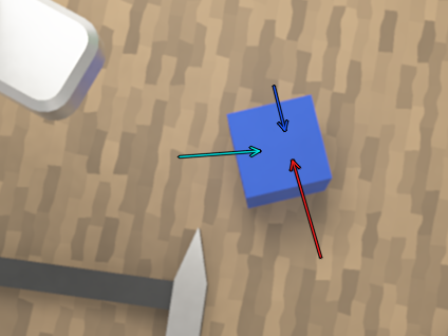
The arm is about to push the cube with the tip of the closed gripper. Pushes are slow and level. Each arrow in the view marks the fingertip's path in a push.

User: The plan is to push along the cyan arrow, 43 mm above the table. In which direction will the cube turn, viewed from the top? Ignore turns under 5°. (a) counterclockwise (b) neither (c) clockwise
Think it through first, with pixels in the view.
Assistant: The push goes from [179, 156] to [259, 151].
In the view, it goes mostly right.
The center of mass is at [278, 154]. Projected to the push's height, it's at [278, 149].
The push's line passes through the center of mass.
Pushing right, through the center of mass, slides it with almost no turn.
Answer: b
